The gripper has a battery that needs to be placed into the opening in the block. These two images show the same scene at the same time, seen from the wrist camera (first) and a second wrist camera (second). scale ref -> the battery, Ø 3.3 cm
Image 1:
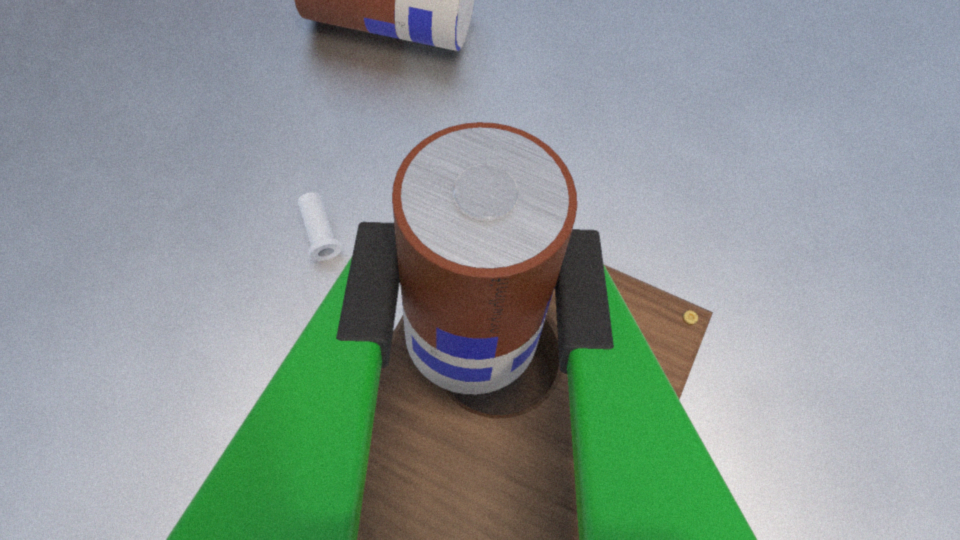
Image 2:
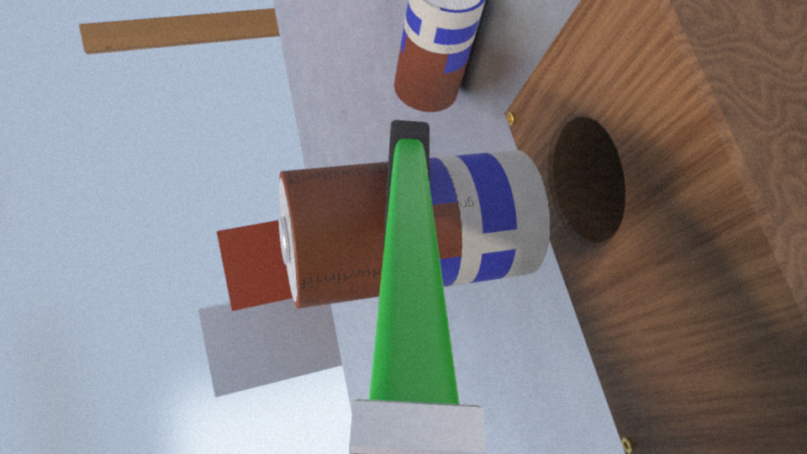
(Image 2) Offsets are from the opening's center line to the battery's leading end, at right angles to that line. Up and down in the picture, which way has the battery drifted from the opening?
Down

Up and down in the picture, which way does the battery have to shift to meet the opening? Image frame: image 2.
Up

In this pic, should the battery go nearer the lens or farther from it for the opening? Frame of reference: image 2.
Nearer

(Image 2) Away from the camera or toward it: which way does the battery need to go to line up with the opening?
toward

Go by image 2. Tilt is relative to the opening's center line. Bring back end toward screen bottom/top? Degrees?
Toward screen bottom, 4°

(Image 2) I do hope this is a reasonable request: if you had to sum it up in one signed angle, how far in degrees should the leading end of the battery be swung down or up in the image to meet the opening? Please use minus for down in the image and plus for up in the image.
+4°
